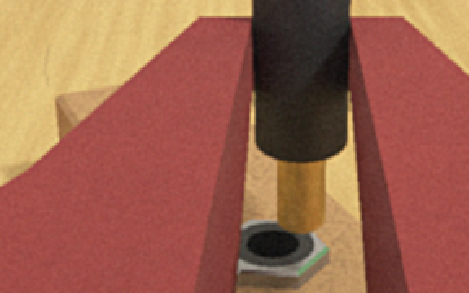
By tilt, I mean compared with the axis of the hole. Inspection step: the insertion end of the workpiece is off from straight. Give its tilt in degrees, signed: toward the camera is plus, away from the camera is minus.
-3°

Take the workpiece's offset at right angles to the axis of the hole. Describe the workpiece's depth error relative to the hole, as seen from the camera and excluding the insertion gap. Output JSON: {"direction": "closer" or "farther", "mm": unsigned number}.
{"direction": "closer", "mm": 1.2}

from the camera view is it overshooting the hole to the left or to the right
to the right

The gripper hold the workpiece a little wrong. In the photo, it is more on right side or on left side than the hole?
Right side
